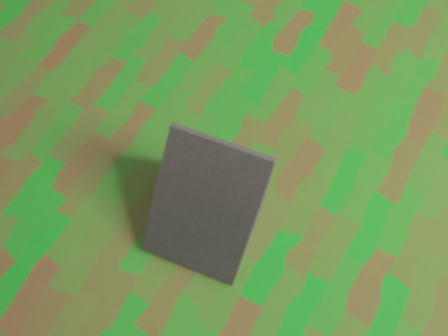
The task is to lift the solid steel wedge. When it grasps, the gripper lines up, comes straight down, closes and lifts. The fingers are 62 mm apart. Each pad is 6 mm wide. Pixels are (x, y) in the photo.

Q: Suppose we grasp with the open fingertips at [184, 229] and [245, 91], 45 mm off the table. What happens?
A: The fingers miss it, and close on air.
